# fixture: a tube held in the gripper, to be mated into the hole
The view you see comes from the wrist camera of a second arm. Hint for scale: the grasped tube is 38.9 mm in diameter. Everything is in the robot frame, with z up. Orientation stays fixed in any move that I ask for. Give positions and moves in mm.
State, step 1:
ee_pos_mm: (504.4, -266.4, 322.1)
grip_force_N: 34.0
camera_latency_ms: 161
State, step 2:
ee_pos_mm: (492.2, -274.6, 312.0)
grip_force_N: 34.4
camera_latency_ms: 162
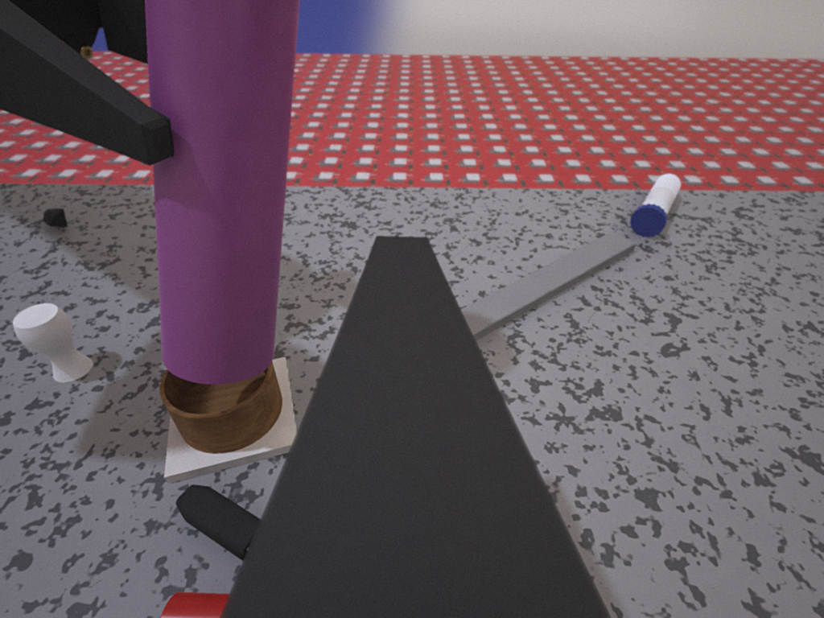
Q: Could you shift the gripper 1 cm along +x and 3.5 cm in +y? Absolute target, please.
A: (502.2, -239.6, 312.0)

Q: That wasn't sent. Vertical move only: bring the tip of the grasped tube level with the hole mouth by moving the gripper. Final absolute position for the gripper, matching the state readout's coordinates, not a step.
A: (492.2, -274.6, 296.2)
